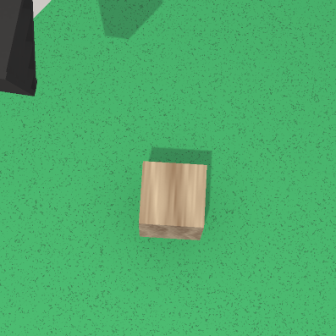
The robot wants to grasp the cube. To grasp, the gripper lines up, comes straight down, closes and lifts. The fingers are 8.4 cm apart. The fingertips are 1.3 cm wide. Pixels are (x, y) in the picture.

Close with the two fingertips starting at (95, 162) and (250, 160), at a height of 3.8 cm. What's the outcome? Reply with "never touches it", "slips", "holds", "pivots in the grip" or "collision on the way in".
never touches it
